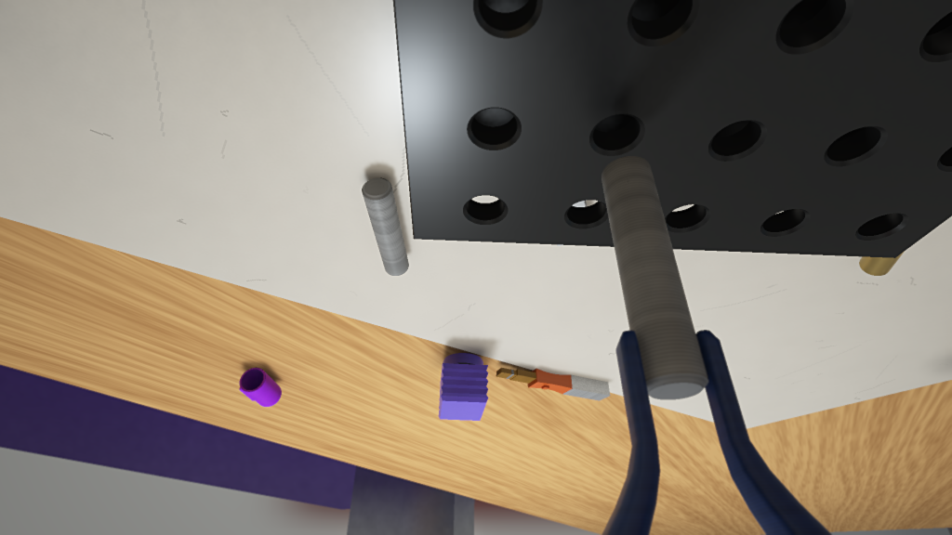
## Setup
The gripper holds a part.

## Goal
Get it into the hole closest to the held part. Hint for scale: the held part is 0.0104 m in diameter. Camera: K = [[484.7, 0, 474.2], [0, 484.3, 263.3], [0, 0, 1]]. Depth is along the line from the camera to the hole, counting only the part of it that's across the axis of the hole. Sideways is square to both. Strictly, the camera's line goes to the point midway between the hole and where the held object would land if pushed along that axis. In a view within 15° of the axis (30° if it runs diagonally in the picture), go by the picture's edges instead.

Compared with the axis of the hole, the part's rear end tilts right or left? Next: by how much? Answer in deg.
0 degrees

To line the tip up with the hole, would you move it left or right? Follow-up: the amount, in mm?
0 mm

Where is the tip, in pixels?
[624, 170]

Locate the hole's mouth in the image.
[616, 135]

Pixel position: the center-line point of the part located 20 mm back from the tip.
[641, 244]

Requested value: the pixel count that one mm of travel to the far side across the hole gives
3.2

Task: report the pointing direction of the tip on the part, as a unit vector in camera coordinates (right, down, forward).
[0.01, -0.83, 0.56]

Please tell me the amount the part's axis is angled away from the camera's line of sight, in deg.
47

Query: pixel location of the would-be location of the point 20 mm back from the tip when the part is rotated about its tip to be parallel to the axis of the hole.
[641, 243]

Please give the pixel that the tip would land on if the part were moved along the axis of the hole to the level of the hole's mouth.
[617, 135]

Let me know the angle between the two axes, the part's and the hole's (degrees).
0
